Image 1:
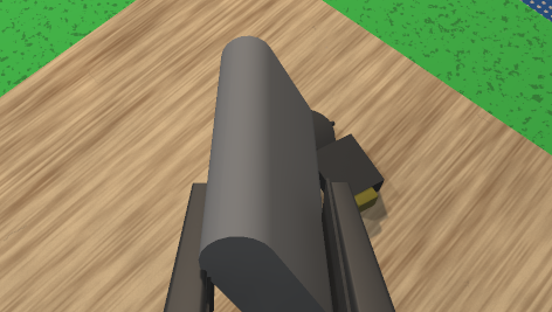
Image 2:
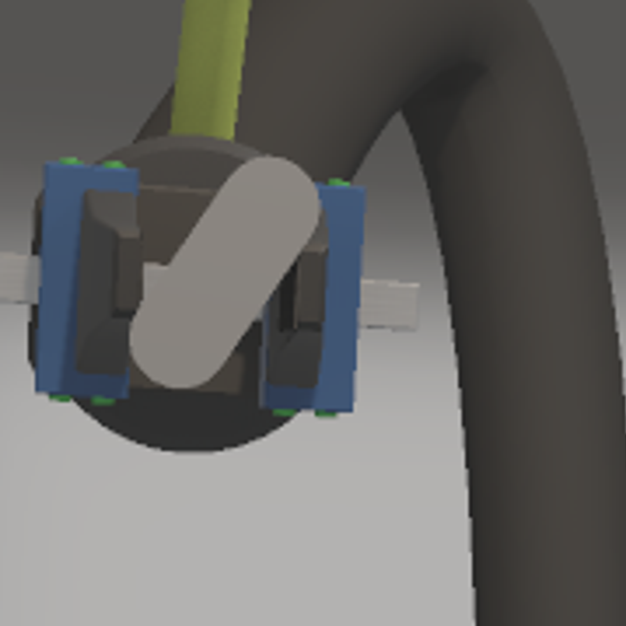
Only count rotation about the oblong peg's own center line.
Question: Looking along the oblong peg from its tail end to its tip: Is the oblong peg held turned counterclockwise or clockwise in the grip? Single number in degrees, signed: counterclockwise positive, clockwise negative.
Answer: 31

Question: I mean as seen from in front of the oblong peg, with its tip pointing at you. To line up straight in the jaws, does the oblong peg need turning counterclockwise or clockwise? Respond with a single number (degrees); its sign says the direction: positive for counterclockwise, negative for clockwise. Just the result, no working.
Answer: 31

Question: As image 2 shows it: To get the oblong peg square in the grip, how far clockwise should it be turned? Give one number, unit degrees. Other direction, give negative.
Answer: -31
